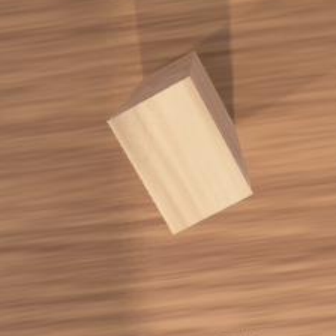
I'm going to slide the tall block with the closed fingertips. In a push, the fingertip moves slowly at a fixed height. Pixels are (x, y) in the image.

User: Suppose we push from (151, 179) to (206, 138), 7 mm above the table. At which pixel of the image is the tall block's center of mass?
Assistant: (186, 124)

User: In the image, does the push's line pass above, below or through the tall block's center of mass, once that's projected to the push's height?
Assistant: Below it

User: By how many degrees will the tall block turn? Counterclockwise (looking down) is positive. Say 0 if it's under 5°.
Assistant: 32
